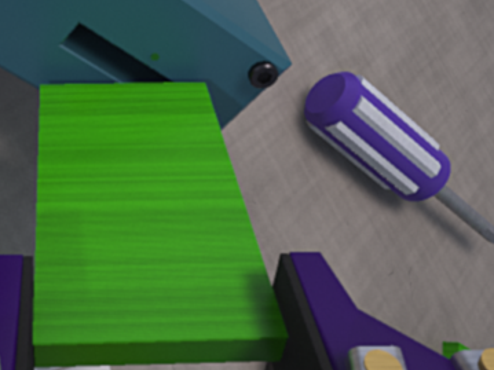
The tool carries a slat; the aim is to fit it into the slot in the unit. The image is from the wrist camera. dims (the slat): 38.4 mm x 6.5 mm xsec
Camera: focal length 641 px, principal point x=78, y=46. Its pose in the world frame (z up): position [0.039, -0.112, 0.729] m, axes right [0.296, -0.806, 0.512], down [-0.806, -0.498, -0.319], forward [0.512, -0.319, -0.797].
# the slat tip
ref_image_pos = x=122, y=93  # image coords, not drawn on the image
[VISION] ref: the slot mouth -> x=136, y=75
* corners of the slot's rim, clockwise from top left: x=79, y=23, x=207, y=104, x=188, y=123, x=60, y=45
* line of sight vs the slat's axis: 38 deg
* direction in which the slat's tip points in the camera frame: [-0.03, -0.55, 0.83]
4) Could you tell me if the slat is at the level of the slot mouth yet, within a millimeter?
no
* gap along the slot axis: 3.4 mm
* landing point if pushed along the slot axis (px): x=121, y=85
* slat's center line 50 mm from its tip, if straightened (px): x=144, y=266
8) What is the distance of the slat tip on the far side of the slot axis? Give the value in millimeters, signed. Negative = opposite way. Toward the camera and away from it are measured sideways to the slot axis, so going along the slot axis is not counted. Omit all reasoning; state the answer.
2.1
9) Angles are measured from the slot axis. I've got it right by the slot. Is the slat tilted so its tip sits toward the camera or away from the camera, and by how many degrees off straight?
Tip toward the camera, 2°
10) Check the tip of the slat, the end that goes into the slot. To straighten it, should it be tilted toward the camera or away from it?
Away from it
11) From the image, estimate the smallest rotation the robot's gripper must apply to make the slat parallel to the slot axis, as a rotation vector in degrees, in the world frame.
[-1, 1, -2]
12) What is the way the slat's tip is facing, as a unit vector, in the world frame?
[0.86, 0.04, -0.50]
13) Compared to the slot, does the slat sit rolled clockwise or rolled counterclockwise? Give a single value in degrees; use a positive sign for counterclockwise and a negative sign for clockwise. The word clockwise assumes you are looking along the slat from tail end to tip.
36
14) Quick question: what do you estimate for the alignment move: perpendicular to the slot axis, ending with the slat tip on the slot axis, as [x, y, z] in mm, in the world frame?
[2.3, -1.2, 3.7]
